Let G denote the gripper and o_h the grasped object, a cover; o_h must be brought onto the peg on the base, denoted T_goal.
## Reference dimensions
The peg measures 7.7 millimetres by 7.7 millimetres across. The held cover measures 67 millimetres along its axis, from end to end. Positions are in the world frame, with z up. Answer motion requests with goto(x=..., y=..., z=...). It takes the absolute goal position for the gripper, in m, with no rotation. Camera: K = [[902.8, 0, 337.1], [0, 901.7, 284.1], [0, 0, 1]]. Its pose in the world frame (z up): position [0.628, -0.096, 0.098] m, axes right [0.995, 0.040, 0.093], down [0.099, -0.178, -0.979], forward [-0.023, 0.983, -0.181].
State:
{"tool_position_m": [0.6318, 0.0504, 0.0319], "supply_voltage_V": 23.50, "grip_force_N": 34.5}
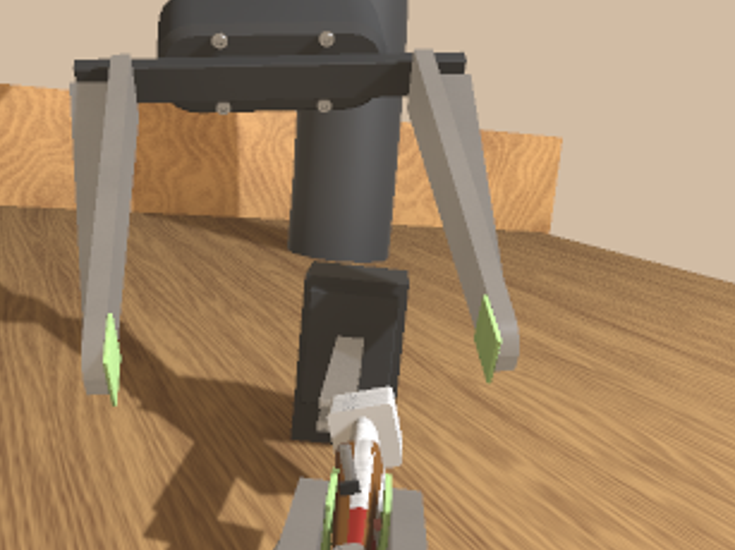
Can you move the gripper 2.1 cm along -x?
goto(x=0.6108, y=0.0504, z=0.0319)
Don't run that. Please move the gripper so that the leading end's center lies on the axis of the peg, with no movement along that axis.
goto(x=0.6247, y=0.0506, z=0.0314)
